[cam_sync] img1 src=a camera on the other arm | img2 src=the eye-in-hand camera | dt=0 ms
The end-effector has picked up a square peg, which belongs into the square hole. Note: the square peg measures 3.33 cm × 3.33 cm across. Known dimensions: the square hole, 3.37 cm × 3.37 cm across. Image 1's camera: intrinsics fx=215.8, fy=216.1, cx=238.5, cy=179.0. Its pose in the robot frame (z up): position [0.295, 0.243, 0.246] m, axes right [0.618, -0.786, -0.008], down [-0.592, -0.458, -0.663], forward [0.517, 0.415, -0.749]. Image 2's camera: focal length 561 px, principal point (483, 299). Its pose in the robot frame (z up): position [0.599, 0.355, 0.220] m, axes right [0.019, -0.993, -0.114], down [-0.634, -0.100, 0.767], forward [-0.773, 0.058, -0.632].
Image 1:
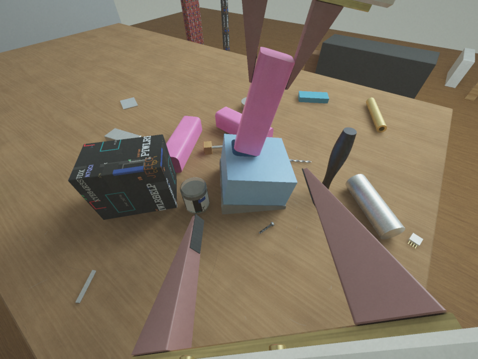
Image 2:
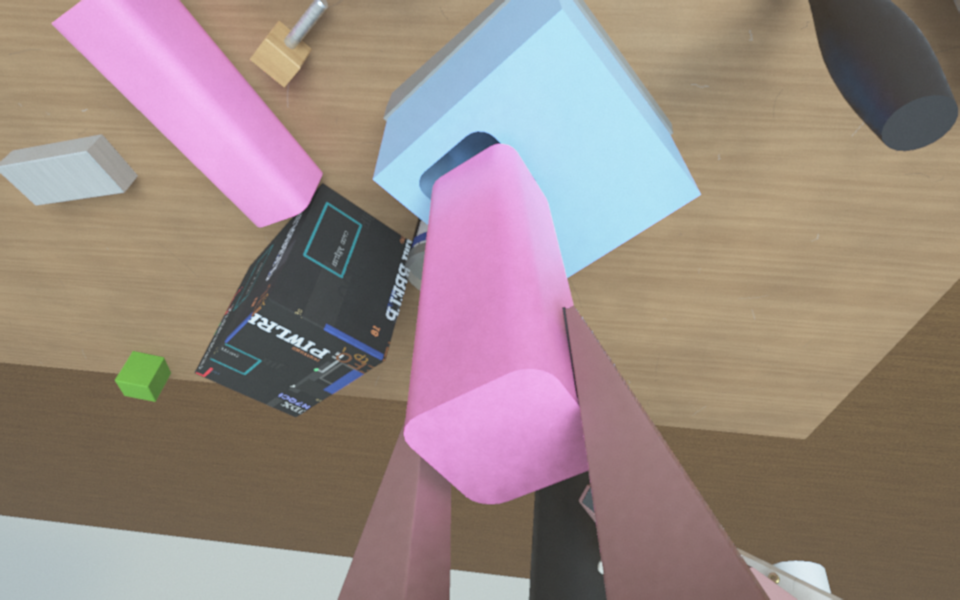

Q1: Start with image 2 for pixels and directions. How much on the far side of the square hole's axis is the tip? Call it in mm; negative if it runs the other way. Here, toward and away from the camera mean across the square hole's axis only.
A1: 2.1
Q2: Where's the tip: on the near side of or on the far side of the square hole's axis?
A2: Far side
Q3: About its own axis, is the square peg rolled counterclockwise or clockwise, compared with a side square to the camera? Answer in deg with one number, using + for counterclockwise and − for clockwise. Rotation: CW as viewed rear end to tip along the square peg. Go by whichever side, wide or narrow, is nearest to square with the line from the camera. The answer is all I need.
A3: 28
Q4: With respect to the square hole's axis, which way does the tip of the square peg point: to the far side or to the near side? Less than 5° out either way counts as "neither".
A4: Far side
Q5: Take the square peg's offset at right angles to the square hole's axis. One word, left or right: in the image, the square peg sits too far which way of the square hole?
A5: right
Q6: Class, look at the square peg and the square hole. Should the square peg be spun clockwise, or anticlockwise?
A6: anticlockwise
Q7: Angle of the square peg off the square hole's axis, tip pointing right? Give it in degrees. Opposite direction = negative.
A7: -1
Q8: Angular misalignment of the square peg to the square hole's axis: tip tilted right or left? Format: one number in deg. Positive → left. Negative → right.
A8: 1
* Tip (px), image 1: (247, 146)
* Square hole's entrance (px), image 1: (244, 147)
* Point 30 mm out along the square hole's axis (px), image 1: (249, 128)
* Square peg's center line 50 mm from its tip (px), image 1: (259, 109)
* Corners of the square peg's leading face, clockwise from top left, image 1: (235, 136), (259, 142), (260, 157), (233, 150)
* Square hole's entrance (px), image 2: (477, 185)
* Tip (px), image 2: (490, 200)
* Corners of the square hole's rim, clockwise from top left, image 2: (410, 183), (481, 123), (544, 188), (475, 238)
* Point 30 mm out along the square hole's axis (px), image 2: (478, 237)
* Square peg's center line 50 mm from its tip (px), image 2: (496, 281)
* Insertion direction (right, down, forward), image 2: [-0.01, -0.69, 0.72]
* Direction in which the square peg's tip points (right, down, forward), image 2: [-0.02, -0.60, 0.80]
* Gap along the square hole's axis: 6.3 mm
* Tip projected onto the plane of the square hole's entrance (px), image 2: (490, 190)
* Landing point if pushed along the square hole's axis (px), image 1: (246, 150)
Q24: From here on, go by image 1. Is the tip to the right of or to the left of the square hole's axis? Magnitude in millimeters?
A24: Right, 3.1 mm
